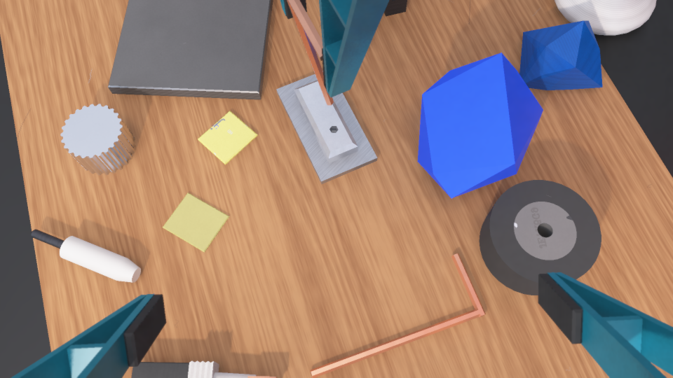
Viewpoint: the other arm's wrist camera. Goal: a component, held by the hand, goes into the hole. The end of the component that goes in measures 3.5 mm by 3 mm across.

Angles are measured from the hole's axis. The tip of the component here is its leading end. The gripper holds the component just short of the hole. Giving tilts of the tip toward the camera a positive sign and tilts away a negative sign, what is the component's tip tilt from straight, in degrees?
-4°

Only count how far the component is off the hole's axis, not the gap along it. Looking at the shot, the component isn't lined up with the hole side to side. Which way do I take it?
Right

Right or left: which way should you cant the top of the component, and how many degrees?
Right, 8 degrees

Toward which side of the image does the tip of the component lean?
Right
